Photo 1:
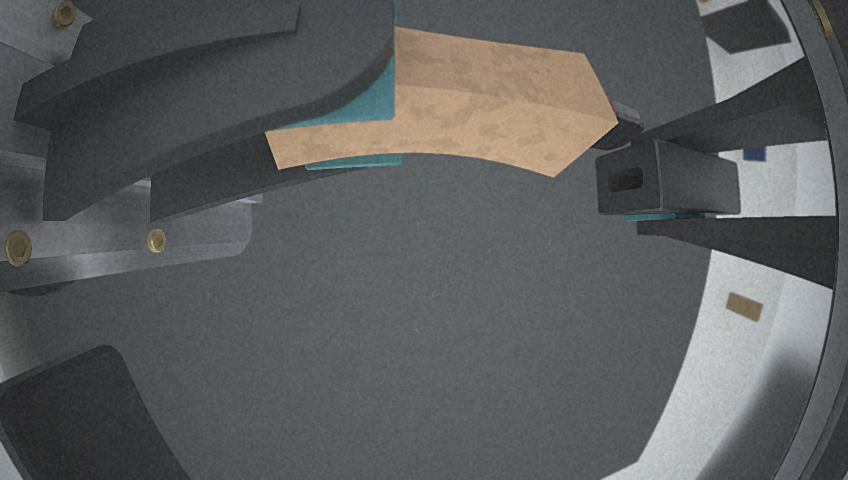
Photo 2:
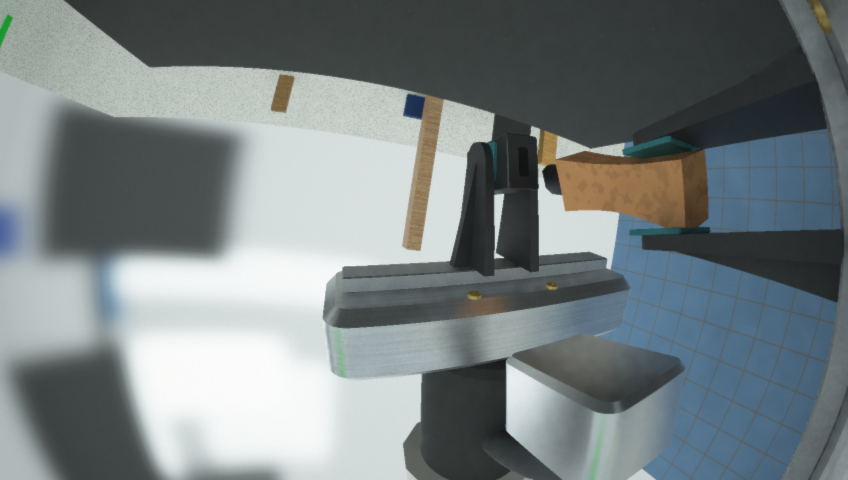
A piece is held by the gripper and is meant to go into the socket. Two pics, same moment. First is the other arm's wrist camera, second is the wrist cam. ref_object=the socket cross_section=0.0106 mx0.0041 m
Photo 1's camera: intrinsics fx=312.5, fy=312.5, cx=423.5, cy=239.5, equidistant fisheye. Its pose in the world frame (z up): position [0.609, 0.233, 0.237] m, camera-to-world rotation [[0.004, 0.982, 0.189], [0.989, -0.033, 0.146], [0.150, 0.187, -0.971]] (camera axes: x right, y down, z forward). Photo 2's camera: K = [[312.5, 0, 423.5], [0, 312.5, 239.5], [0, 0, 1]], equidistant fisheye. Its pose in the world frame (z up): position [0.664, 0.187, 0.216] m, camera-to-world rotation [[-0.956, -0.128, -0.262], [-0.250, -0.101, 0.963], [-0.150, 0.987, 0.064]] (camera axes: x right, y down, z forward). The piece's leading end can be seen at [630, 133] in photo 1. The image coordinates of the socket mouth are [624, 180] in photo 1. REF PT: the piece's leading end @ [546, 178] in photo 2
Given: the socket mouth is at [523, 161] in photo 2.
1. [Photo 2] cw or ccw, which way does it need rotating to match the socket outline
cw

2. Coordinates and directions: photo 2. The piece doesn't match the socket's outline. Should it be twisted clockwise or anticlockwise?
clockwise

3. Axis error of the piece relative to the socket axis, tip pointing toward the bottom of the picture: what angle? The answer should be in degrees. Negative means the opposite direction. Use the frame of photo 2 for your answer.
-7

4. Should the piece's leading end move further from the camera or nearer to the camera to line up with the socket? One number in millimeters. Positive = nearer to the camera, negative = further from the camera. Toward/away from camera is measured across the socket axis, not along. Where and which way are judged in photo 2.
6.2

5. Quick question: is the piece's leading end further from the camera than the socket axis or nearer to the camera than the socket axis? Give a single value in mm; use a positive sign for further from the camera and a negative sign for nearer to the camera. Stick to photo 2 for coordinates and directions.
6.2

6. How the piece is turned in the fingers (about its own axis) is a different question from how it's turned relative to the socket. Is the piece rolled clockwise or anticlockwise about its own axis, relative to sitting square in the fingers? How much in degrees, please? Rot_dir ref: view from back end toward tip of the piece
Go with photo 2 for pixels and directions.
18° anticlockwise

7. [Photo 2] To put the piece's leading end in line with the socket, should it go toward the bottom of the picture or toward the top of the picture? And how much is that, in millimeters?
7.6 mm up

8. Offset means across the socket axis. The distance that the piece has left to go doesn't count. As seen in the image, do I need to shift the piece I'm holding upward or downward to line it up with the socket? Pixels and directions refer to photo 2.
upward
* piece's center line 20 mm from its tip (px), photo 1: [546, 111]
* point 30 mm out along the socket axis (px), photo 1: [486, 171]
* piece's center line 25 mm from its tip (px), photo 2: [597, 181]
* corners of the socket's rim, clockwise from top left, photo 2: [518, 146], [527, 147], [528, 176], [519, 176]
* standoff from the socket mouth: 2.7 mm
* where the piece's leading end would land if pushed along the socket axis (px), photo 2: [542, 179]
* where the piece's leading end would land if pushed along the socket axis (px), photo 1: [640, 135]

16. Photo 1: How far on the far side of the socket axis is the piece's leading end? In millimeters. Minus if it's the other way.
-3.4

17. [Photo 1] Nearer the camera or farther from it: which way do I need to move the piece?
Farther from it.
